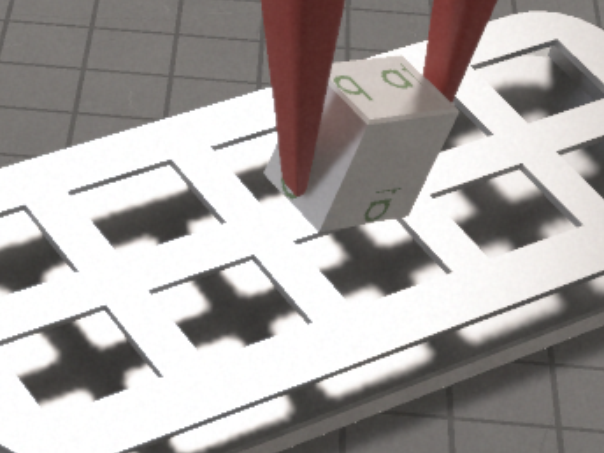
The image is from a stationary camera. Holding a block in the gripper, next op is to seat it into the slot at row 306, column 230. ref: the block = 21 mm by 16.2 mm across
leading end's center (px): (335,197)
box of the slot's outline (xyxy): [147, 253, 313, 361]
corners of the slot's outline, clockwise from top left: (147,290), (254,253), (313,322), (205,361)
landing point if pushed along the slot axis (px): (294,327)
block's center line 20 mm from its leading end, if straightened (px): (362,109)
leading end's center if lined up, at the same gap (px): (267,175)
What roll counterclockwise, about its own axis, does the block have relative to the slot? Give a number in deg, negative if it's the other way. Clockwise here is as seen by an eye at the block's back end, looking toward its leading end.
0.0
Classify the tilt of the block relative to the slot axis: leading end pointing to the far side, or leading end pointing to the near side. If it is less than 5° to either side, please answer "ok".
near side
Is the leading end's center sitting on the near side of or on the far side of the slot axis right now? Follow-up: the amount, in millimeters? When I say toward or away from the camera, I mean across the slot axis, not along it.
near side, 0.7 mm
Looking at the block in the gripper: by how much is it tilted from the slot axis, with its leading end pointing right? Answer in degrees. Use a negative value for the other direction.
-6.4
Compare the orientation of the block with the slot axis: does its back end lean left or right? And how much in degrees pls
right, 6.4°
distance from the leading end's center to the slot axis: 12.2 mm
